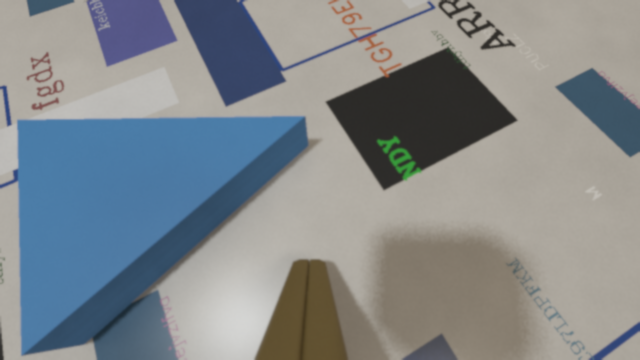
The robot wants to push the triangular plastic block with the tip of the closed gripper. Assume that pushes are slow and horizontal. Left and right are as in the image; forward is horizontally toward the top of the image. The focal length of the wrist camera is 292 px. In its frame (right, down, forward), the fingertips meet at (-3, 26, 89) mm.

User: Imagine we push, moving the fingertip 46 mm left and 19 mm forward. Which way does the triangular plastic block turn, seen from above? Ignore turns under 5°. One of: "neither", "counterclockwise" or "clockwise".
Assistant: neither

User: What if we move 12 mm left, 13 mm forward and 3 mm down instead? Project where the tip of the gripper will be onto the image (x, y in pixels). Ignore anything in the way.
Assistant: (274, 224)

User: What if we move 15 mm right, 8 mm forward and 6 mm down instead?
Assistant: (357, 240)
